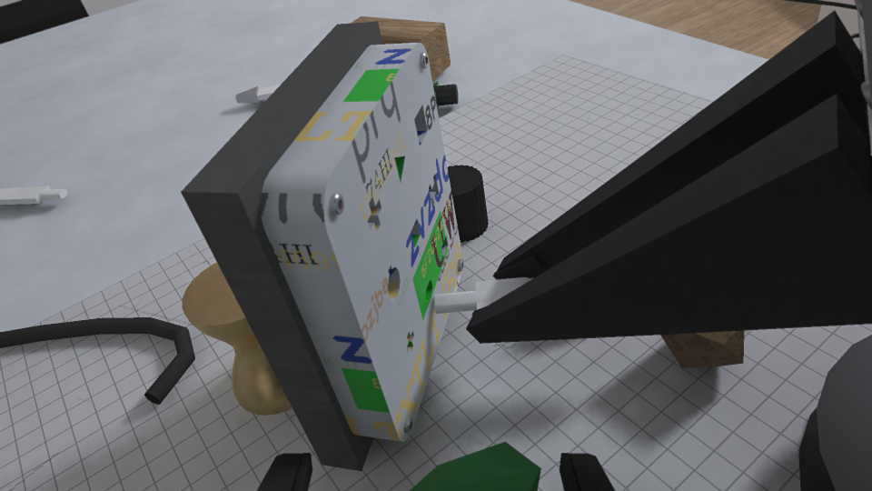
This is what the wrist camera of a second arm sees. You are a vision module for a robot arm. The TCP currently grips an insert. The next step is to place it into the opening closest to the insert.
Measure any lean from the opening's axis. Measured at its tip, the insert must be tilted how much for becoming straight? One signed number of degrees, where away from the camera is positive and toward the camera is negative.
+10°
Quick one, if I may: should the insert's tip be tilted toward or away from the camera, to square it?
Away
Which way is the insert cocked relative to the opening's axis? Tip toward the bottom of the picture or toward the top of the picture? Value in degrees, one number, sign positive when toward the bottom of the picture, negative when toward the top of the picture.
10
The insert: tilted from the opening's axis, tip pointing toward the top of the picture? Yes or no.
no
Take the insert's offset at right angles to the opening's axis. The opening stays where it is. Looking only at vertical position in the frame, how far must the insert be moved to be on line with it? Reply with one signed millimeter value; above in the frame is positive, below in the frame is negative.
+3.9 mm
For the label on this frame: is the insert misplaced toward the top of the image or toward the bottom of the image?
Bottom
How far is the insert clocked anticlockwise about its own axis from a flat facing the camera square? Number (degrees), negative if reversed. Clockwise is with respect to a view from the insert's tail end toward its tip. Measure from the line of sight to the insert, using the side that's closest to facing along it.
-32
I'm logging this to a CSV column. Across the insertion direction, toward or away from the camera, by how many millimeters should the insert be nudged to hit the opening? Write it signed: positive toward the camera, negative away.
4.0
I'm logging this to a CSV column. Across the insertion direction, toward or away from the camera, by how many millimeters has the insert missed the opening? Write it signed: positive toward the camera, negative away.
-4.0
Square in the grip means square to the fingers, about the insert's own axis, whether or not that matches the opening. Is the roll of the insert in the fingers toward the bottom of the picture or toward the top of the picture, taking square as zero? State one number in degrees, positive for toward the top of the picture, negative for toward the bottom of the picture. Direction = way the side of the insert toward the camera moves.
-13
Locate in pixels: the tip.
[435, 304]
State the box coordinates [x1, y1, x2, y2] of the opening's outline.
[425, 280, 432, 301]
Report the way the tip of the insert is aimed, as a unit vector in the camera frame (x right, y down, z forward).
[-0.99, 0.10, 0.11]
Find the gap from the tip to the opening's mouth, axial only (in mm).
1.1 mm
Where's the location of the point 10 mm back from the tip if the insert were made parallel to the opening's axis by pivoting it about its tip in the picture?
[468, 306]
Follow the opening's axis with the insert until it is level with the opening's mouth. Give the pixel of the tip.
[432, 304]
